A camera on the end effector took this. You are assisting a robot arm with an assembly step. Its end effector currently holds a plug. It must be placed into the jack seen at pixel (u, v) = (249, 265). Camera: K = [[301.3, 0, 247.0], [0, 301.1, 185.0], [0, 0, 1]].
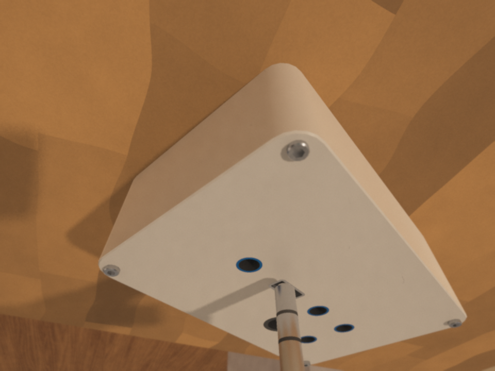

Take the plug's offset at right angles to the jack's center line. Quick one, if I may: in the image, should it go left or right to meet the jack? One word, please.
left

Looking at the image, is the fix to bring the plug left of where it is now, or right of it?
The fix is to bring it left.

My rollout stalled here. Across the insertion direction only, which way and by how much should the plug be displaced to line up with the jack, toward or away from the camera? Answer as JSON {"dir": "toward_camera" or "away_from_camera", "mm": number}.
{"dir": "toward_camera", "mm": 7}

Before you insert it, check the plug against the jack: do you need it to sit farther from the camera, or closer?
Closer

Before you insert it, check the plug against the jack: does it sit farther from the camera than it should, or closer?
Farther
